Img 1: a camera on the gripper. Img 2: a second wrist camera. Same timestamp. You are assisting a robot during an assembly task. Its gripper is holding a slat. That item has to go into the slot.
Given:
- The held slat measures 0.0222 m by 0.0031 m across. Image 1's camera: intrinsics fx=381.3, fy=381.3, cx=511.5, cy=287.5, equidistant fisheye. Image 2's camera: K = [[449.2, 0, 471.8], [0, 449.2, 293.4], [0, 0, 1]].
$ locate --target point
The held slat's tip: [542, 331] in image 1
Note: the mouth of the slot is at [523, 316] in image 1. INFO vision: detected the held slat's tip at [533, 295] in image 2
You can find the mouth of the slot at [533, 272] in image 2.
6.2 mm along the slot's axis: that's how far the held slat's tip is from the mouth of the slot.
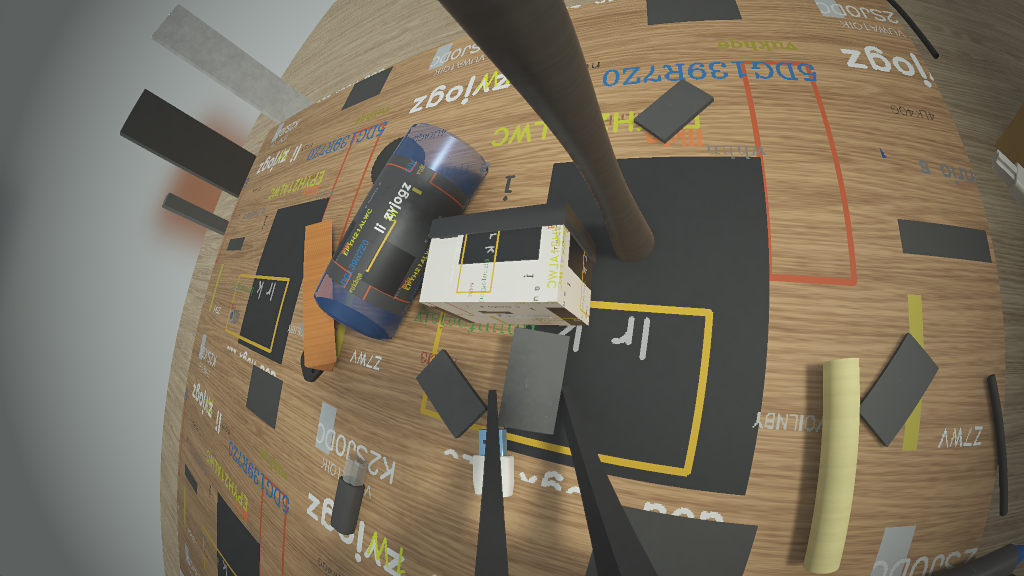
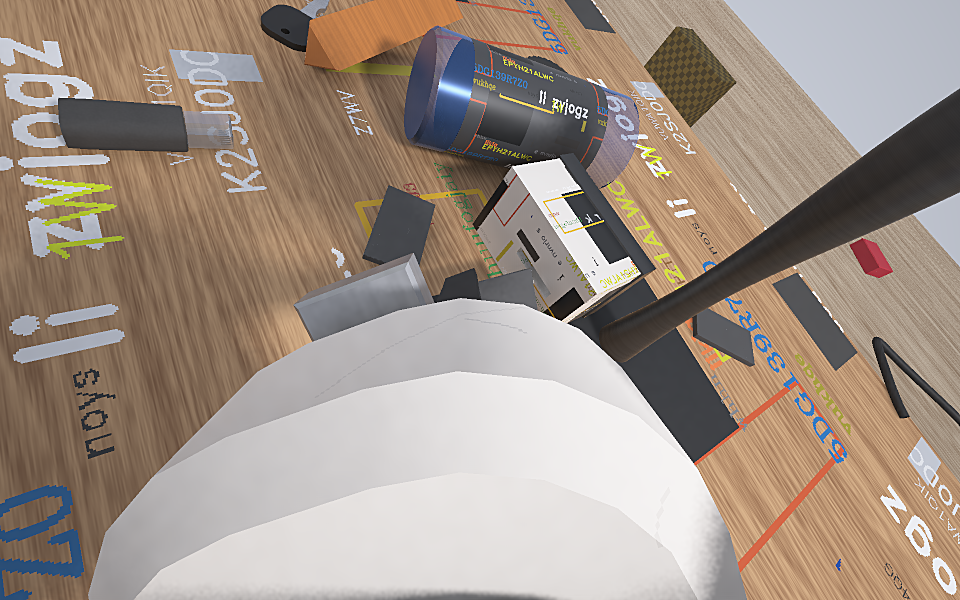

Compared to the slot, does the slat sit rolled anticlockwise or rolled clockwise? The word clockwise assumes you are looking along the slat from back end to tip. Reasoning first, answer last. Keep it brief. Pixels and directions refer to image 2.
Across its tip, its midline runs from [528, 268] to [537, 322]
Matched to the slot, that would run from [520, 272] to [546, 319]
So it's rolled about 30° clockwise
=> Clockwise
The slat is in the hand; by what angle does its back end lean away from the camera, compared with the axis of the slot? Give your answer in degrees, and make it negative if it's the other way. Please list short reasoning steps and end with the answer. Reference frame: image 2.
If it were straight, the slat would be seen about 48° from end-on
It's seen about 50° from end-on
Its back end leans 50 - 48 = 2° further from the camera, so its tip points nearer to the camera
=> 2
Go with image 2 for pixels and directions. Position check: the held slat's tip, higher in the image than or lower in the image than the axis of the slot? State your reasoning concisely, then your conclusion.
Tip at [533, 295], slot at [533, 272]
Gap along the axis ≈ 6.2 mm
Pushed straight in, it lands at [543, 291]
Its miss has a component of 21.2 px toward the bottom of the picture
Scale that way ≈ 2.41 px/mm
Offset = 21.2 / 2.41 = 8.8 mm
=> Lower
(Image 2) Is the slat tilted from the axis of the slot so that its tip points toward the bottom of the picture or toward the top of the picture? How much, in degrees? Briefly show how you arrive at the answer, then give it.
Tip at [533, 295]
10 mm back along its center line: [514, 301]
If it were straight, that would be at [515, 302]
The difference has a component of 1.7 px toward the top of the picture
At about 2.55 px/mm, that's 1.7 / 2.55 = 0.7 mm
Its back end leans asin(0.7 / 10) = 4° that way, so its tip points toward the bottom of the picture
=> Down, 4 degrees
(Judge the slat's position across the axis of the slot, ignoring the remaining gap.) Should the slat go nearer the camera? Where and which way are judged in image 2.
No
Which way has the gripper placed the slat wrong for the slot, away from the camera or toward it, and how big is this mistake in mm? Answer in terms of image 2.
Toward the camera, 1.7 mm.
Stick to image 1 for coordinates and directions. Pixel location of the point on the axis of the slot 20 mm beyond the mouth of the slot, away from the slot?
[517, 364]
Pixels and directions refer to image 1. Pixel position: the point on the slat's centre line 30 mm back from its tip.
[529, 405]
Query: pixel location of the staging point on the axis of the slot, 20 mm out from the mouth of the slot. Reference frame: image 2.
[497, 285]
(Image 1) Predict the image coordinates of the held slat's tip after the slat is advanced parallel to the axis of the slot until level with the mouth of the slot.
[543, 316]
